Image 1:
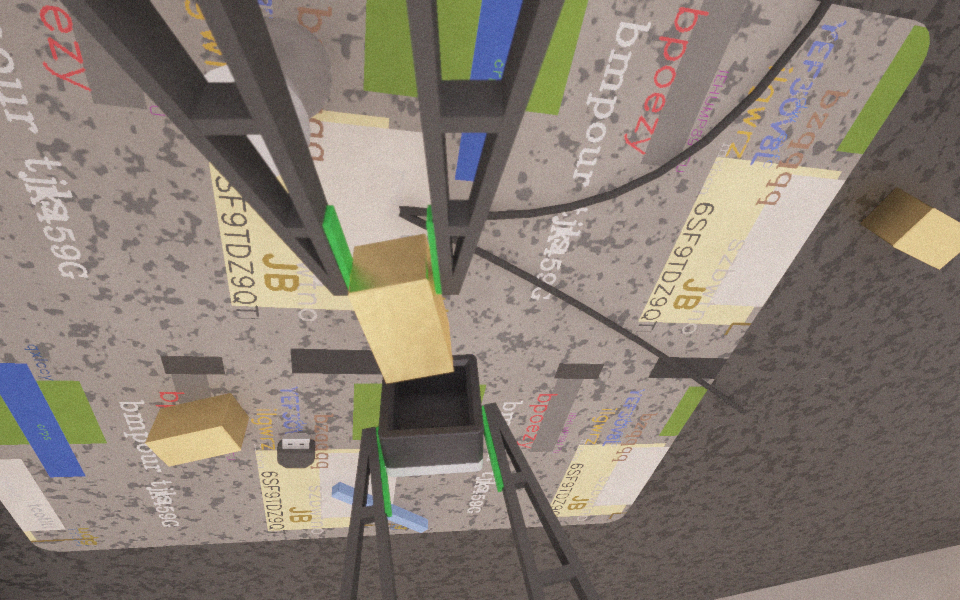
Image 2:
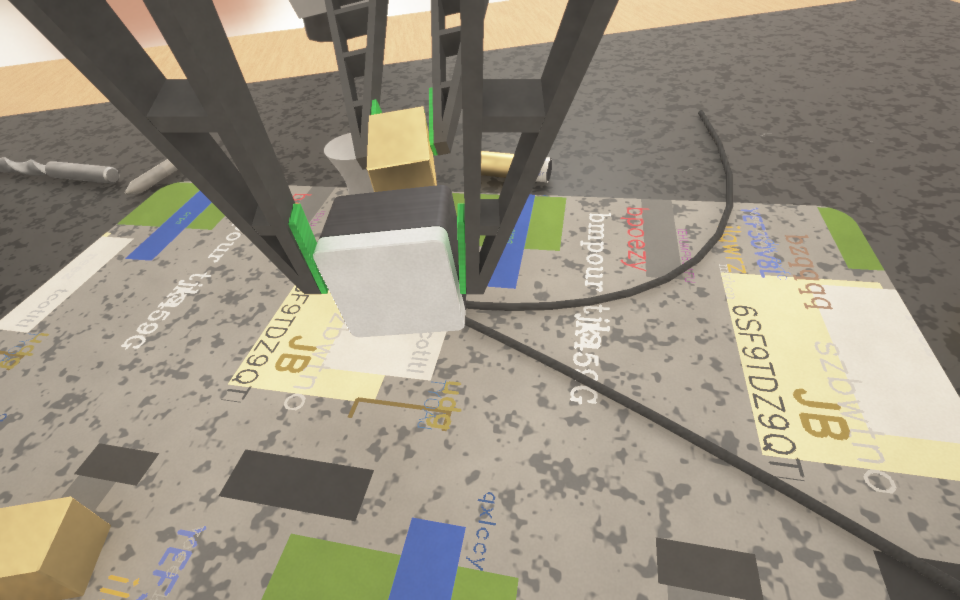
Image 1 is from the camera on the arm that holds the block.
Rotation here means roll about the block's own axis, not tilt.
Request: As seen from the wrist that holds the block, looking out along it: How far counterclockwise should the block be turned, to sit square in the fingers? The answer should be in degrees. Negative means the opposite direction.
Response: -6.0
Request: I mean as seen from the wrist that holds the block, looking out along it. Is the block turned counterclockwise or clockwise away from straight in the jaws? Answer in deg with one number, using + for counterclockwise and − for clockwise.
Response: +6.0
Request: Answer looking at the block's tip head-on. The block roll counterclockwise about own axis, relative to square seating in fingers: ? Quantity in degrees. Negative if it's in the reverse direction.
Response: -6.0
